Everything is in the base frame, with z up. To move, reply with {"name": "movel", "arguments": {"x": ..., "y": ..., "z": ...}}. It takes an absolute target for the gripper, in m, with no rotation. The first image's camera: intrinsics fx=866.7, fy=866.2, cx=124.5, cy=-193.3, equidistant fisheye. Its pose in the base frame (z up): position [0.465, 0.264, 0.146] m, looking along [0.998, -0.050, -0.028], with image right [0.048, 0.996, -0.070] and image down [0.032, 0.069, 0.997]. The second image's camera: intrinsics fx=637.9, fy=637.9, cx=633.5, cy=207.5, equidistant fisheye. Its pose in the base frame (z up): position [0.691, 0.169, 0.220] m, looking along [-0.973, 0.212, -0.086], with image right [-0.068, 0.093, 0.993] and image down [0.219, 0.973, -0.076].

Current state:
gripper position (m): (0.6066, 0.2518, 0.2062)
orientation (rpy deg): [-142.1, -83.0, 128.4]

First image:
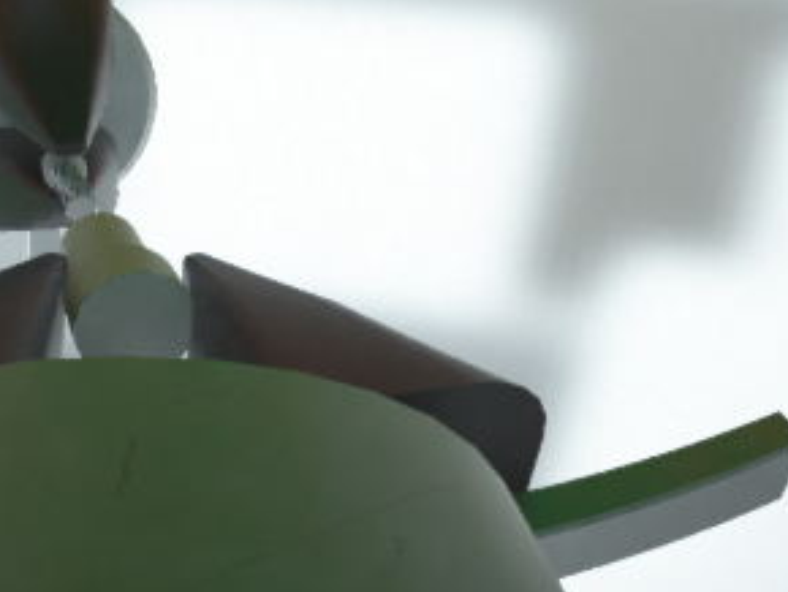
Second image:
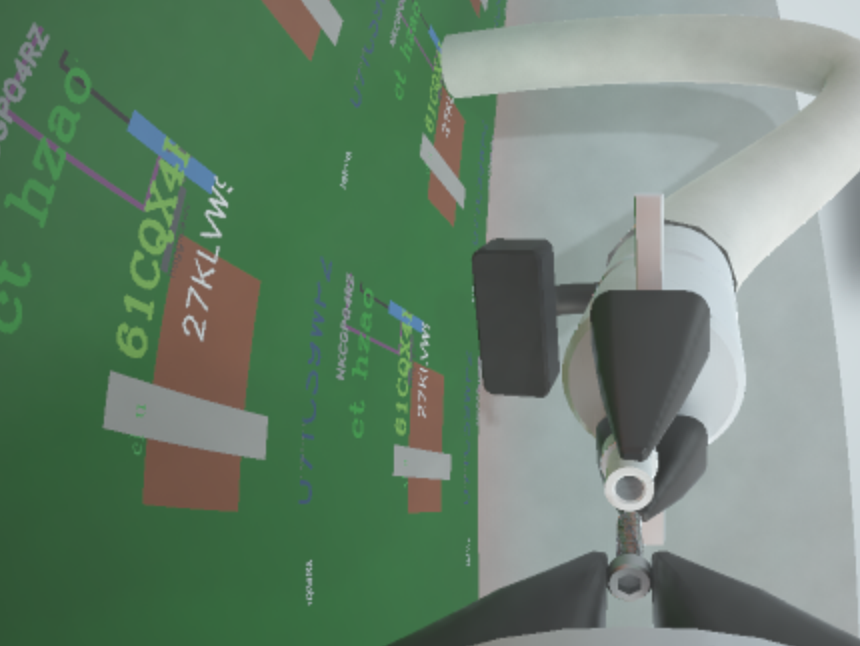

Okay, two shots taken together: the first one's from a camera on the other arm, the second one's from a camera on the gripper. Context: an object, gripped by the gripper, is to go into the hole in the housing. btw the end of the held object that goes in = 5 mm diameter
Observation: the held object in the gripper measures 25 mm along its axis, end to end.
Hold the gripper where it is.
{"name": "movel", "arguments": {"x": 0.6066, "y": 0.2518, "z": 0.2062}}
